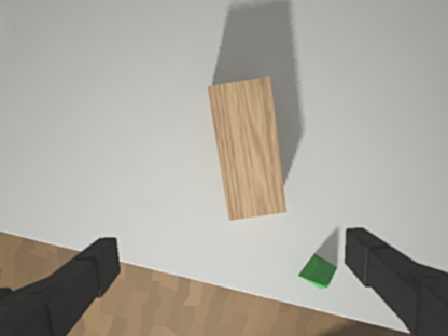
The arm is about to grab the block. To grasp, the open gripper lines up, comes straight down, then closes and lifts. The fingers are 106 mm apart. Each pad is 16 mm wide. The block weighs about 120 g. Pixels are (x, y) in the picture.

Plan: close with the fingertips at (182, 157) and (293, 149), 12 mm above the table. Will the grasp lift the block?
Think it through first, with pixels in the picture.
Way in: clear.
The fingers overlap it by 20 mm from their tips.
Width at the pads: 52 mm
Once gripped, the pads press on it head-on.
Weight: about 120 g
Center of mass: (247, 150), 4 mm horizontally from the middle of where it's gripped
The pads can hold that.
Answer: Yes.
